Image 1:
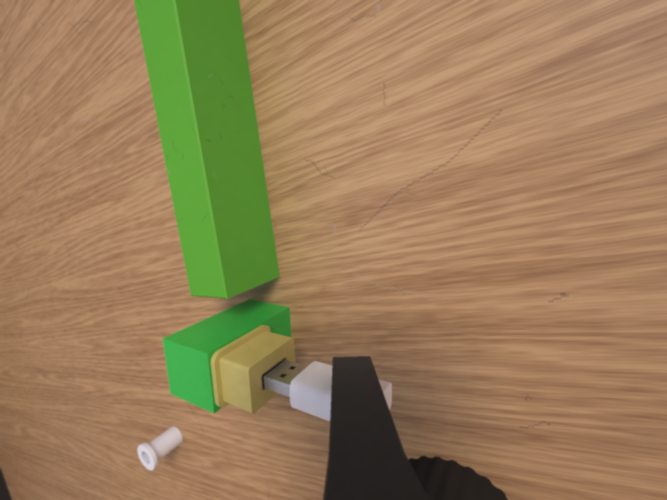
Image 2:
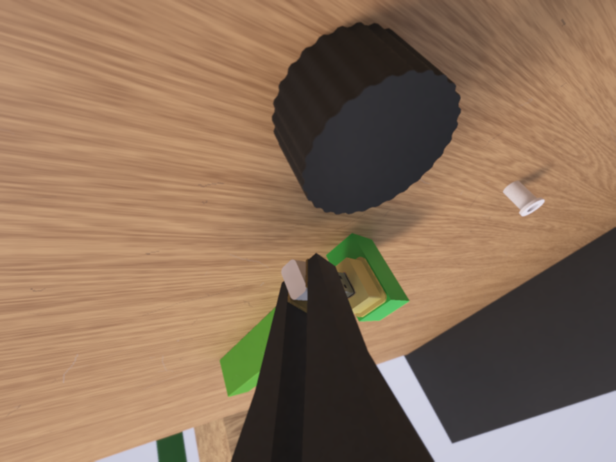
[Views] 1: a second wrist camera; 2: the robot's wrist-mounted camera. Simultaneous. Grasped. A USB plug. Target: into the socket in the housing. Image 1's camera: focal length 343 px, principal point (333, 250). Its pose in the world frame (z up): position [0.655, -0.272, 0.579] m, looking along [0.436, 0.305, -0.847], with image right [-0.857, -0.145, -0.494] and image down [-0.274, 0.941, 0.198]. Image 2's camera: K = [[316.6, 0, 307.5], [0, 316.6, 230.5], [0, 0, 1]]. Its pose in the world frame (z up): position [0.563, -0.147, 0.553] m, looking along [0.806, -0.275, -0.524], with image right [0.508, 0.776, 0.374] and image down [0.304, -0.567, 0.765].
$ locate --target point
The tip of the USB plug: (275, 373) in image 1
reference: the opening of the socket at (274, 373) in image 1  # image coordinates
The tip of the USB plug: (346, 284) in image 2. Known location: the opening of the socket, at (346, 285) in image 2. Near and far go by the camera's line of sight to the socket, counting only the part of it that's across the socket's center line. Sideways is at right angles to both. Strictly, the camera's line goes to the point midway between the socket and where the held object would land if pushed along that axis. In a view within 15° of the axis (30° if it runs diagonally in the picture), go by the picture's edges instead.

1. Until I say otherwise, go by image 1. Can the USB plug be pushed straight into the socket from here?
Yes. It's lined up and straight, so push it straight in.
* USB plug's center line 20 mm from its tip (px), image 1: (324, 389)
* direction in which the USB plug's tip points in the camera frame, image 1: [-0.87, -0.08, 0.49]
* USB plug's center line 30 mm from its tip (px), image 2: (308, 280)
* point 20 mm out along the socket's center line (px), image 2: (322, 282)
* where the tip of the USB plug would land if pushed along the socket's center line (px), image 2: (346, 284)
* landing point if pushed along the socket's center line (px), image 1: (274, 373)
